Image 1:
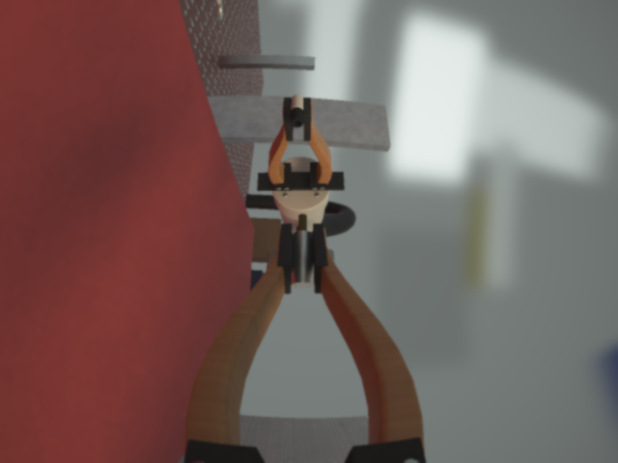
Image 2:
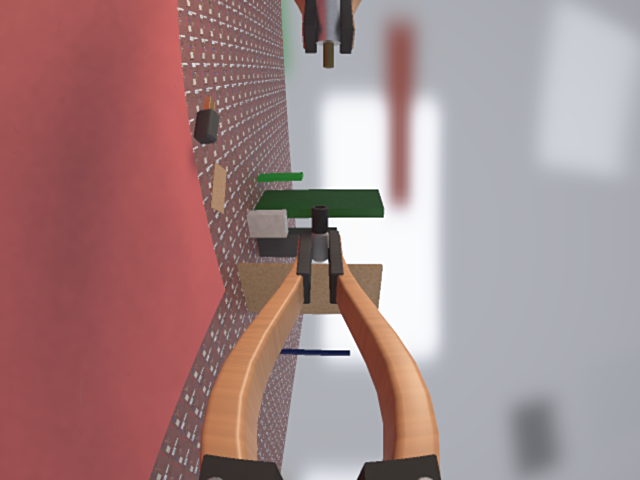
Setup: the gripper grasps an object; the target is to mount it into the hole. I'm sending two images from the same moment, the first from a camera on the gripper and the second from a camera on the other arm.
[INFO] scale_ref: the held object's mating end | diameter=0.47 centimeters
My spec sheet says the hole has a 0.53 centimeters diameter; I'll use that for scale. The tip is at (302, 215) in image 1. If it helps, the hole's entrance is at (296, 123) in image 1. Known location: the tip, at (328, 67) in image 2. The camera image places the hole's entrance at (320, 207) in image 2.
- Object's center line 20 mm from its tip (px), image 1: (302, 250)
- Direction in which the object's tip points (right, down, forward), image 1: [-0.01, -0.90, 0.44]
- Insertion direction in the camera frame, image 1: [-0.01, -0.89, 0.45]
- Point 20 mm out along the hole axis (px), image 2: (320, 165)
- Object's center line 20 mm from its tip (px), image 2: (328, 26)
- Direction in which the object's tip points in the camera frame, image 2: [0.00, 0.93, 0.36]
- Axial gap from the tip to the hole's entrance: 65.2 mm
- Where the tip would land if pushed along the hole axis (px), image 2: (327, 210)
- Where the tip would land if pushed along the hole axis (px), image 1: (302, 131)
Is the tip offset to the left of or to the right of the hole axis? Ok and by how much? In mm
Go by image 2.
3.6 mm right
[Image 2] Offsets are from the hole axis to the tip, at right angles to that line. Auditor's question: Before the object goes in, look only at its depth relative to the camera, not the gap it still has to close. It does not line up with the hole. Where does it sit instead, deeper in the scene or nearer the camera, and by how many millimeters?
Nearer the camera, 6.8 mm
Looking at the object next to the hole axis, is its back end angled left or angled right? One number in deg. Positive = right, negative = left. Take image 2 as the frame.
0
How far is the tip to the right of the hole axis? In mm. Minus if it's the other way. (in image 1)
3.7
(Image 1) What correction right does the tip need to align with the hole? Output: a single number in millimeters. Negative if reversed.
-3.7
